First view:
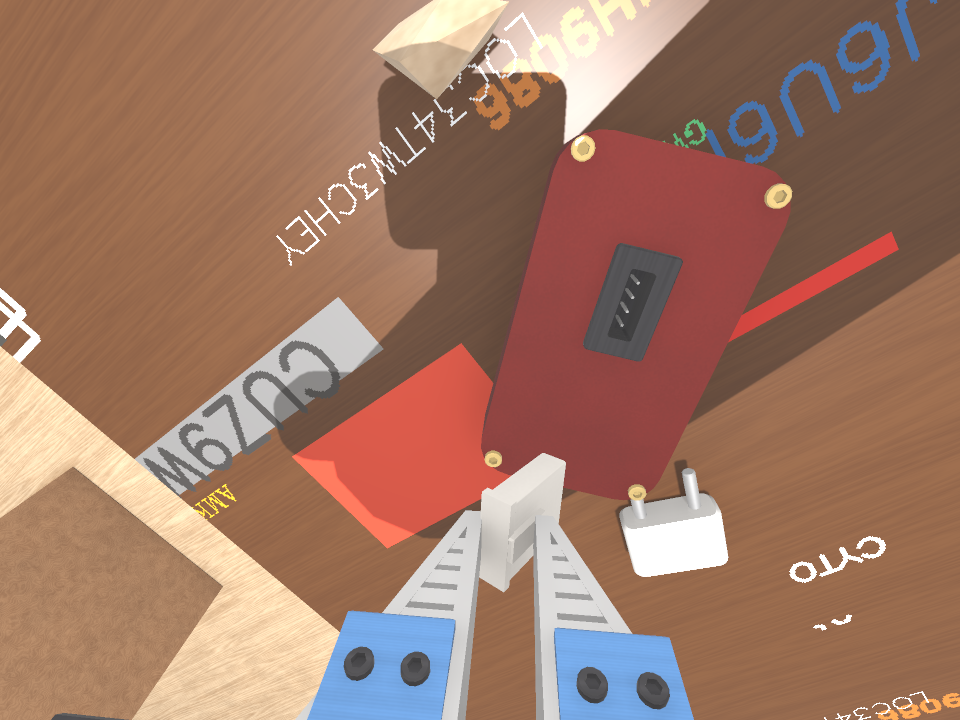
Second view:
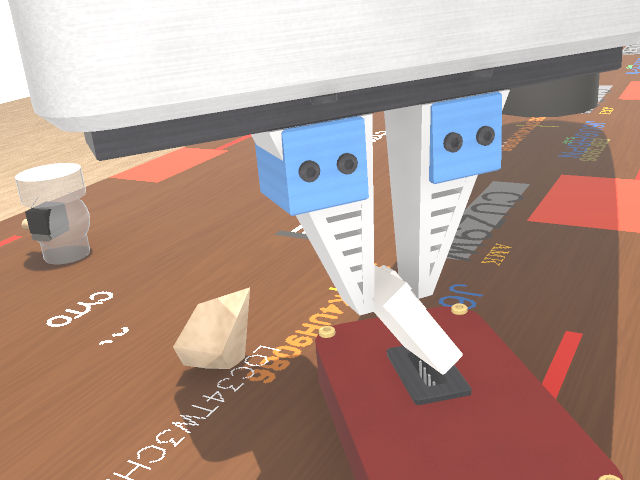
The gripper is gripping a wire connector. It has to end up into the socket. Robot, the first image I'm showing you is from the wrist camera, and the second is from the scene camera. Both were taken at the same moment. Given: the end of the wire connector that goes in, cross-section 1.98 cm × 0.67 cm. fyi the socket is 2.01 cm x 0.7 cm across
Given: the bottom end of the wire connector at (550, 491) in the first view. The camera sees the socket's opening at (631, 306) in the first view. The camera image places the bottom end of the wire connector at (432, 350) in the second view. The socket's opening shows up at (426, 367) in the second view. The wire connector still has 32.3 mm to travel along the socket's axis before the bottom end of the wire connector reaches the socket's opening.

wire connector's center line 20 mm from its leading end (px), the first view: (505, 531)
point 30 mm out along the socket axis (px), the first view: (660, 350)
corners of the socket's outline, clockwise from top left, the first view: (631, 268), (657, 274), (630, 342), (606, 336)
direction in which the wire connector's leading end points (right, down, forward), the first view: [0.60, -0.21, 0.77]
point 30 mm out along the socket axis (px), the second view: (424, 280)
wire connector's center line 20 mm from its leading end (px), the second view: (385, 294)
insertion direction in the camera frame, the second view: [0.08, 0.93, 0.37]
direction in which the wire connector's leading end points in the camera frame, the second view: [0.60, 0.70, 0.38]
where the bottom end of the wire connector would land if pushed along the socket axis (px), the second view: (435, 460)
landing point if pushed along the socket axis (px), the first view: (544, 421)
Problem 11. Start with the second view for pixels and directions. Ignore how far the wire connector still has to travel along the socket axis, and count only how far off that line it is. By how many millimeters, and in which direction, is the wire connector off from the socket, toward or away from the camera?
43.6 mm toward the camera
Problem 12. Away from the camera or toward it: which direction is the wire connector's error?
Toward the camera.
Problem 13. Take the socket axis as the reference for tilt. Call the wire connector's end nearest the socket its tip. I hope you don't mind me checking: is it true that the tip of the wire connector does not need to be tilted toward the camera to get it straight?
No
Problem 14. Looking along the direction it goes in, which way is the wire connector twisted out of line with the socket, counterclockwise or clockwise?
It's twisted 12° counterclockwise out of line.
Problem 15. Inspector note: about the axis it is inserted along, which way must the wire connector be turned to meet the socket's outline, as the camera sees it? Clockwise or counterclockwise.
clockwise
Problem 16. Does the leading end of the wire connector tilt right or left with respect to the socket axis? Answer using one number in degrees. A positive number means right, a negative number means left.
31
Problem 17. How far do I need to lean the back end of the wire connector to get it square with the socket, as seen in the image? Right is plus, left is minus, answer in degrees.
31°
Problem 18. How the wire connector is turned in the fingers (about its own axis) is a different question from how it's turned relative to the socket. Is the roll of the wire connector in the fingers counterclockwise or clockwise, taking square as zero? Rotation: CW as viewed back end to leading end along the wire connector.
clockwise
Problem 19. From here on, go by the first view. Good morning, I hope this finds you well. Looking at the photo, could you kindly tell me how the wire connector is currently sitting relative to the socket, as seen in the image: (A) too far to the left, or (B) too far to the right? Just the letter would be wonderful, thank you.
A
